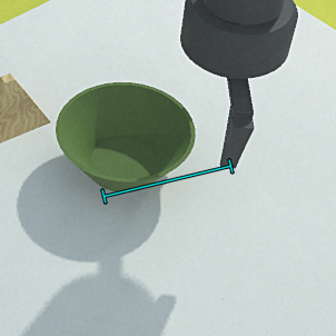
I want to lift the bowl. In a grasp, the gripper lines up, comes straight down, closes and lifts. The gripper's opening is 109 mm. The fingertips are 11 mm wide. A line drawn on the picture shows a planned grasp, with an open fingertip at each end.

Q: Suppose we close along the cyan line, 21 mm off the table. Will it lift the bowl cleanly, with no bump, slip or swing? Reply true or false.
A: false
